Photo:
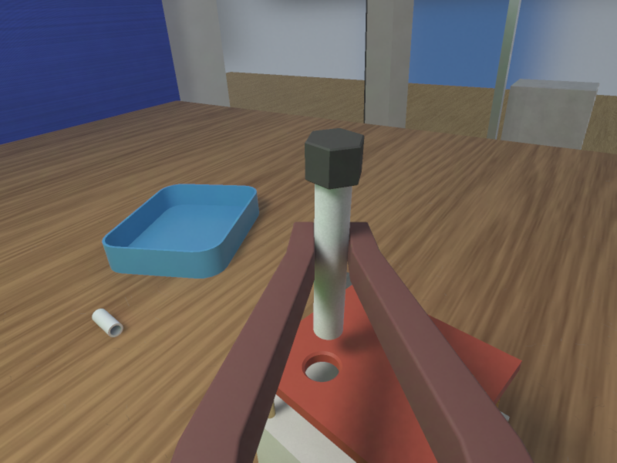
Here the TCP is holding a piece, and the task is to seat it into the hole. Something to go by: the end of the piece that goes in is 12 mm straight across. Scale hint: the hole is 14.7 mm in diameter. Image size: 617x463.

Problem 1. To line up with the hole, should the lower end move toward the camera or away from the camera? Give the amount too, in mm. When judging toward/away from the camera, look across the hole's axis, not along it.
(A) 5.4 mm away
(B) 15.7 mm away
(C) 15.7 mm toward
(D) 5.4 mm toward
D

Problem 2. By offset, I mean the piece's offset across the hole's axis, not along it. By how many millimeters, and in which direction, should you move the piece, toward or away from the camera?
5.4 mm toward the camera

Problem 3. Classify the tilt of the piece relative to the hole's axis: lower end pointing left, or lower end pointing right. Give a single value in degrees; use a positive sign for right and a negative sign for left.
-2.6

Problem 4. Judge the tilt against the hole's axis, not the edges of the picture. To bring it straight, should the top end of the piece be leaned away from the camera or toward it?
Lean it 4.1 degrees away from the camera.

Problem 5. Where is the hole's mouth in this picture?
(322, 365)

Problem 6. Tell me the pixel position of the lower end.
(328, 328)

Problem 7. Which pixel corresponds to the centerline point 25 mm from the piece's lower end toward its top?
(330, 281)

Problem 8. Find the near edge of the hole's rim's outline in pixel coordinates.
(322, 380)

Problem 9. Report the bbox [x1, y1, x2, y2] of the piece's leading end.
[313, 318, 343, 339]

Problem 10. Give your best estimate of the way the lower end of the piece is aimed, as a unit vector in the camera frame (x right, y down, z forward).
[0.00, 0.84, 0.55]

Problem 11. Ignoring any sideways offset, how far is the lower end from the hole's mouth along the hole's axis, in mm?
15.4 mm

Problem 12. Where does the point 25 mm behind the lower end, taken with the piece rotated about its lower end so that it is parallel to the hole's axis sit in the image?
(326, 278)

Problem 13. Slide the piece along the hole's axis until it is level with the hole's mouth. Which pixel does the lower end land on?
(329, 356)

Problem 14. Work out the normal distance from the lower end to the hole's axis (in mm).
6.2
